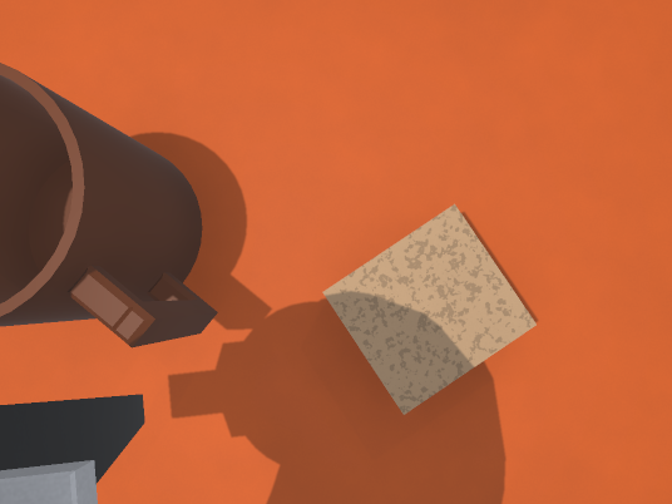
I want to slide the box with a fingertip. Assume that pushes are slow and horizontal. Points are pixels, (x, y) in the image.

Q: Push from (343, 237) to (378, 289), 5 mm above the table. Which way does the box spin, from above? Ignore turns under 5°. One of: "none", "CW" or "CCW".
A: CCW
